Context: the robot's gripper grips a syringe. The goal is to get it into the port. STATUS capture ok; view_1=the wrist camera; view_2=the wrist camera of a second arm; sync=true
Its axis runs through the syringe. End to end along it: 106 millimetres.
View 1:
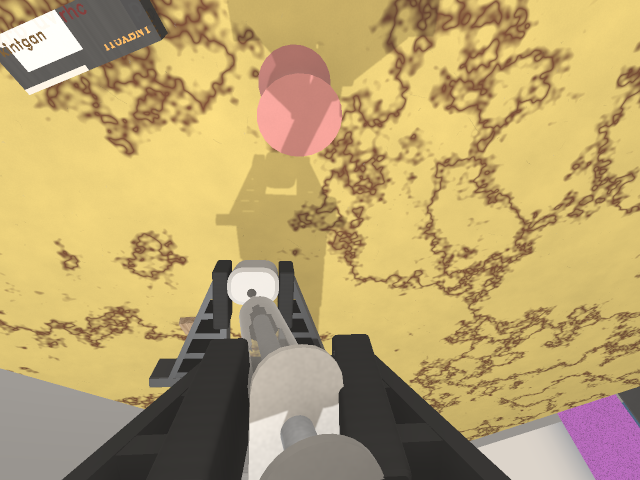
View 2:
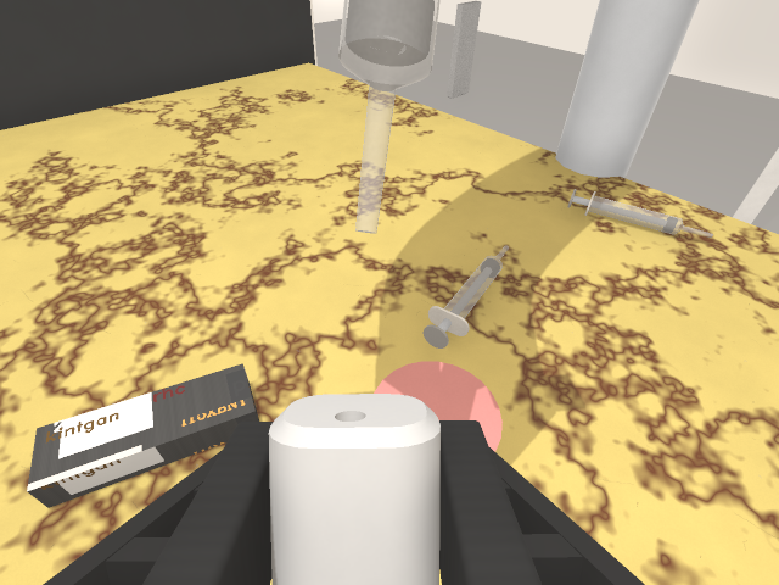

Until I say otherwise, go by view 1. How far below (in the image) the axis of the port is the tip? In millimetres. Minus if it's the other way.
-3.0

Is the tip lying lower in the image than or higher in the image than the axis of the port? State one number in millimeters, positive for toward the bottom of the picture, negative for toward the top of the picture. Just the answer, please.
-3.0

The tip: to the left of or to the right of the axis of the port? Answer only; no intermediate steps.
Right

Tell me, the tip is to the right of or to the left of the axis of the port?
Right

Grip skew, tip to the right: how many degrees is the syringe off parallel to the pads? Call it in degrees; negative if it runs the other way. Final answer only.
-13

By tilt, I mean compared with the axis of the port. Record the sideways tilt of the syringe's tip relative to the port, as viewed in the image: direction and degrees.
Left, 7°

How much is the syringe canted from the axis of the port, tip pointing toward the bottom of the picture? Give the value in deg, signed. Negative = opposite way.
0
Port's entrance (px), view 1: [251, 293]
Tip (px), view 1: [253, 299]
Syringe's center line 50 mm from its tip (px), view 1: [267, 341]
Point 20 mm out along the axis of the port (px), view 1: [249, 303]
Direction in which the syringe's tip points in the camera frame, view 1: [-0.26, -0.06, 0.96]
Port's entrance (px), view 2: [350, 416]
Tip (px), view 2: [366, 231]
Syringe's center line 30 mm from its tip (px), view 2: [390, 17]
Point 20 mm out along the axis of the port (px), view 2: [349, 274]
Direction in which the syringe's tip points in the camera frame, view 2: [-0.12, 0.99, 0.06]
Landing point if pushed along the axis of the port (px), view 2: [367, 408]
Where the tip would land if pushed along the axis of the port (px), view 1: [256, 286]
